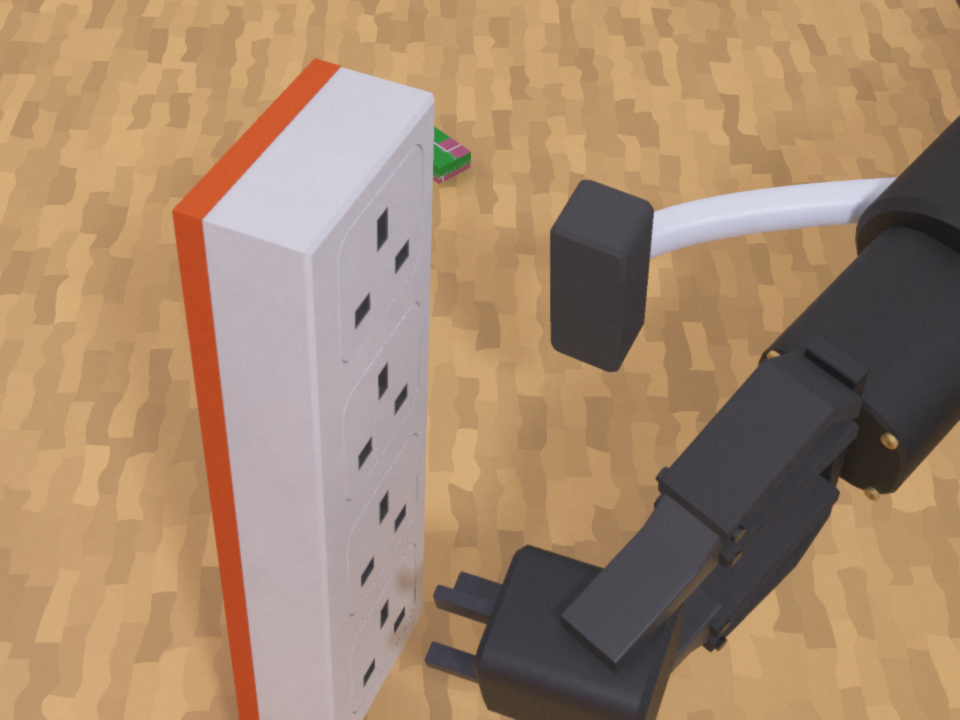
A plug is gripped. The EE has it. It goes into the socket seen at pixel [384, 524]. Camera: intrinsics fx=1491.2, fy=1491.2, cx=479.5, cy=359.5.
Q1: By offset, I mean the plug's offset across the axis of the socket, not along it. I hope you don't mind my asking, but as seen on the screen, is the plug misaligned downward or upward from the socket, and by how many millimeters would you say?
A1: Downward, 15.9 mm
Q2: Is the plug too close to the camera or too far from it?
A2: Too close
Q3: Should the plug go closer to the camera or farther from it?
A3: Farther
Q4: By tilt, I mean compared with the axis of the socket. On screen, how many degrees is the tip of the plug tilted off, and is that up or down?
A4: 2°, down
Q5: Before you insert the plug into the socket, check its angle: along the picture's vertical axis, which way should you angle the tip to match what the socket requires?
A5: Up
